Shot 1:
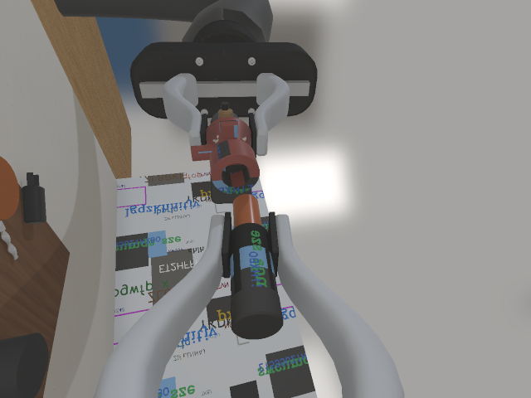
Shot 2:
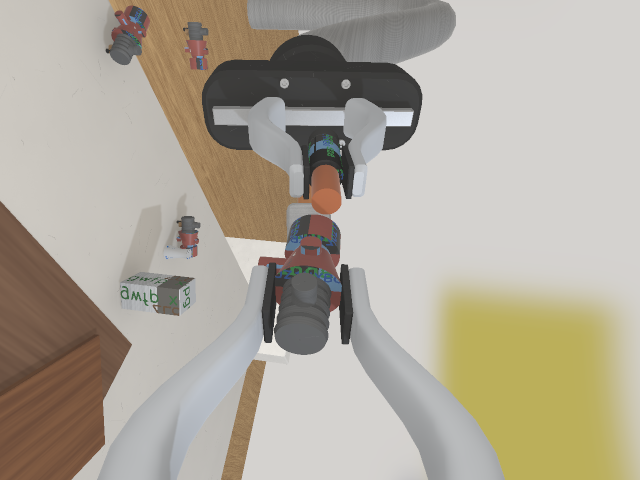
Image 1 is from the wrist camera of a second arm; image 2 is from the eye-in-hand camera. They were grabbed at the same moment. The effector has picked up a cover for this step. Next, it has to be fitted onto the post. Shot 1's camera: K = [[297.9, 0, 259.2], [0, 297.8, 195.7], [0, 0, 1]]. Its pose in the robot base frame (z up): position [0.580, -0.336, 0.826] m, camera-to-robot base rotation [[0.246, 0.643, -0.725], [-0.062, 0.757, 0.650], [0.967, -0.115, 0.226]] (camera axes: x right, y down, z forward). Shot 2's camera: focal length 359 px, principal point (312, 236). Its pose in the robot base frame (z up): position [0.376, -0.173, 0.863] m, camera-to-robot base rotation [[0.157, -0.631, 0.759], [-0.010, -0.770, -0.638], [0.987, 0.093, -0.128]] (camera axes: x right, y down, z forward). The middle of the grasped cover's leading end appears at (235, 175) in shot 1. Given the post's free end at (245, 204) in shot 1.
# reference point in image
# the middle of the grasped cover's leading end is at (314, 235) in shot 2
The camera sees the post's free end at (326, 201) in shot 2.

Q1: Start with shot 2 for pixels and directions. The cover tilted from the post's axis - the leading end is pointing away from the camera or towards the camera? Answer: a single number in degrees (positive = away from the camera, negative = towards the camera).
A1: -1
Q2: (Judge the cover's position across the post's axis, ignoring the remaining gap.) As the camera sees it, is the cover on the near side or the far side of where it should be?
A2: the far side
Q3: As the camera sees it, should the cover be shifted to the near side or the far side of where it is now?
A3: the near side
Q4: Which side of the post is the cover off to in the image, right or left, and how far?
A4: Left, 4.6 mm
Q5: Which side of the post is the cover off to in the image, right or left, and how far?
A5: Left, 4.6 mm
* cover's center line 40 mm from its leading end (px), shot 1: (226, 130)
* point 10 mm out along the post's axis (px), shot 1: (244, 190)
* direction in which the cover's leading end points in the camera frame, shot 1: [0.18, 0.63, -0.75]
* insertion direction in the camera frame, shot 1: [0.10, 0.61, -0.78]
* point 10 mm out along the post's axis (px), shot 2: (327, 216)
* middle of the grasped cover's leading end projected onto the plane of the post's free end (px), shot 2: (314, 233)
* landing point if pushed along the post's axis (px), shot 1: (236, 176)
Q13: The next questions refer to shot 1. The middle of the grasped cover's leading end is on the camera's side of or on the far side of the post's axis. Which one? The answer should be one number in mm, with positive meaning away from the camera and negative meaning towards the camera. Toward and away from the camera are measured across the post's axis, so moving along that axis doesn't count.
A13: -14.8
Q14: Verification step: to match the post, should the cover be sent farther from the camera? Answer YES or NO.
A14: YES
